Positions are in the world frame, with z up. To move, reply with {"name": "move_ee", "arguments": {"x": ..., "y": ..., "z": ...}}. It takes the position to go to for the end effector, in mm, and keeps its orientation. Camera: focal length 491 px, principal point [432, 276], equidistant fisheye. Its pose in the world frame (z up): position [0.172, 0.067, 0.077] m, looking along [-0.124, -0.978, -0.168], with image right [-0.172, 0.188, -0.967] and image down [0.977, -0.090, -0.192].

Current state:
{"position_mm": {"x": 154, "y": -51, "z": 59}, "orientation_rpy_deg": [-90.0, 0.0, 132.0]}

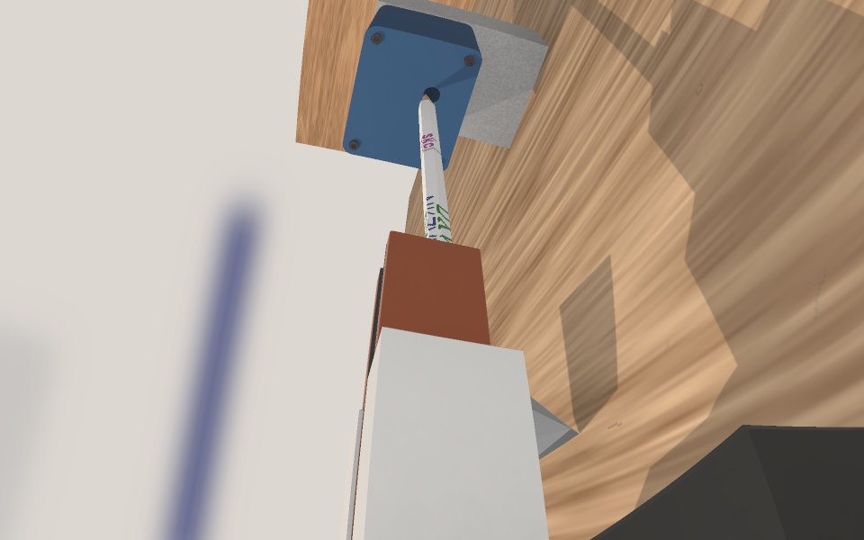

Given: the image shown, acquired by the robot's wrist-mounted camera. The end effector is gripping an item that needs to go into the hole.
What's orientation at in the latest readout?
[-90.0, 0.0, 132.0]
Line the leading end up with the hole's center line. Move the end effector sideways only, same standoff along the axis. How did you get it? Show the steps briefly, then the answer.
Now at {"x": 154, "y": -51, "z": 59}
Move by {"x": 0, "y": 0, "z": -3}
x: 154 + 0 = 154
y: -51 + 0 = -51
z: 59 - 3 = 56
Final answer: {"name": "move_ee", "arguments": {"x": 154, "y": -51, "z": 56}}
